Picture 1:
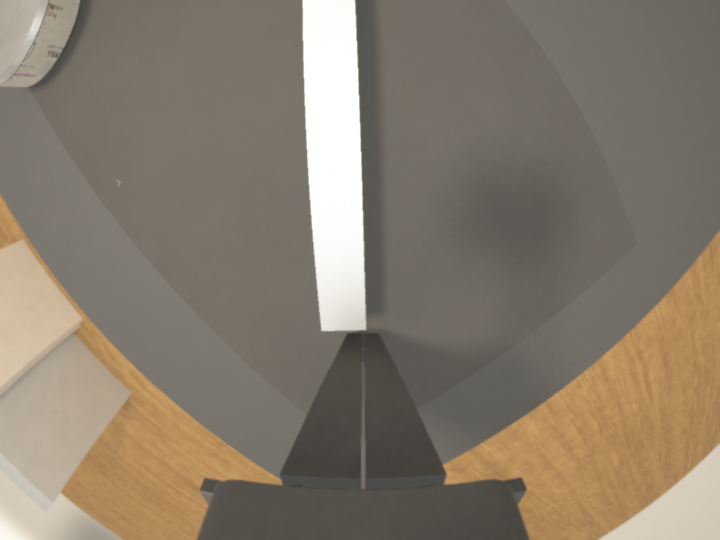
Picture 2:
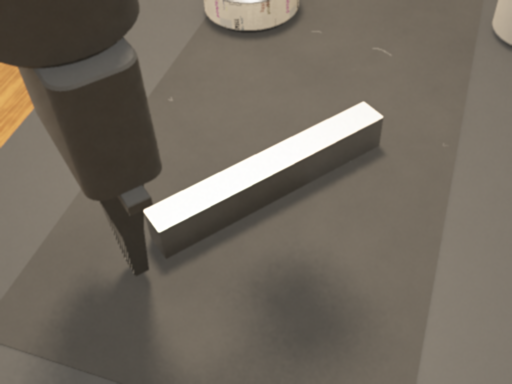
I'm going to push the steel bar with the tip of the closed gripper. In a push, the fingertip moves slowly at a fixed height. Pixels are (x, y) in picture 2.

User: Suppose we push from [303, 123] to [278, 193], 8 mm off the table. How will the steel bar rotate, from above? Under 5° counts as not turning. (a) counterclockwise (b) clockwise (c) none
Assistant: b
